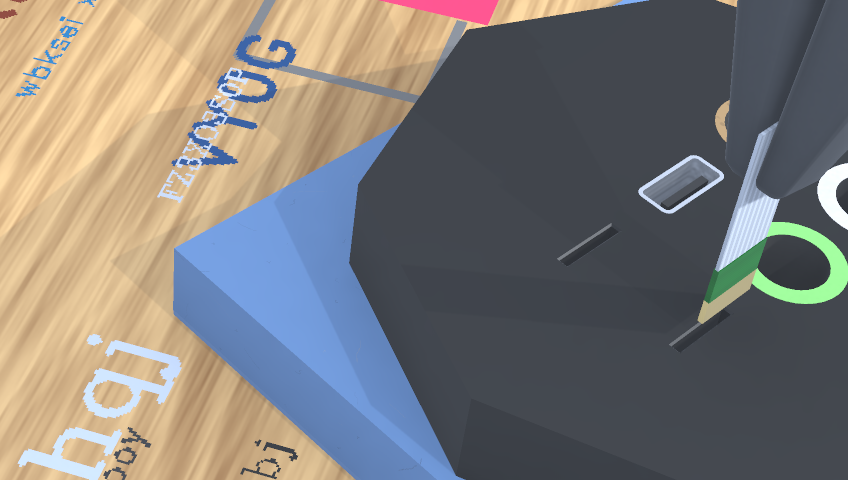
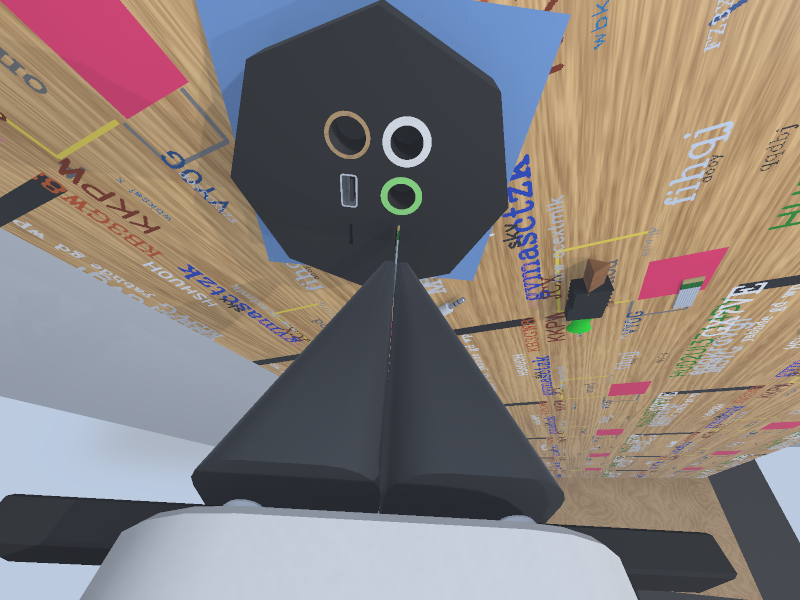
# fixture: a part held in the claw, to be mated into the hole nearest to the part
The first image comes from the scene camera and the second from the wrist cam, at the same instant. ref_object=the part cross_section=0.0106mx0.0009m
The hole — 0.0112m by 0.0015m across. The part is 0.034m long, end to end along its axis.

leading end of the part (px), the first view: [723, 304]
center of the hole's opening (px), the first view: [701, 328]
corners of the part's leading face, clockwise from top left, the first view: [697, 320], [744, 285], [749, 288], [702, 324]
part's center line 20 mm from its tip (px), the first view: [759, 198]
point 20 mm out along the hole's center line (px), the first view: [735, 224]
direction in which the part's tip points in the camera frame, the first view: [-0.11, 0.71, 0.69]
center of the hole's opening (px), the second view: [397, 239]
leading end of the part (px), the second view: [397, 235]
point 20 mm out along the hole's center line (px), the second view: [394, 269]
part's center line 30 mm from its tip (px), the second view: [394, 284]
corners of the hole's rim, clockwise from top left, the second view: [396, 228], [399, 228], [397, 249], [394, 248]
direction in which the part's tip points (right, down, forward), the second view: [0.03, -0.74, 0.68]
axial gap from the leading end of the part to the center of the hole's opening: 2.5 mm
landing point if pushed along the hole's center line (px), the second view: [398, 232]
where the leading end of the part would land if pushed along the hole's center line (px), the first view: [719, 316]

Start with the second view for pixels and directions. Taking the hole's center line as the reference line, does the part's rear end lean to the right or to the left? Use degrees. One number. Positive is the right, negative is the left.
0

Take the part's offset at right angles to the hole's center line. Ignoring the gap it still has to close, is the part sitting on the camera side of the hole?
Yes

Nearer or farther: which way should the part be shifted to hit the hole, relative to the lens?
Farther
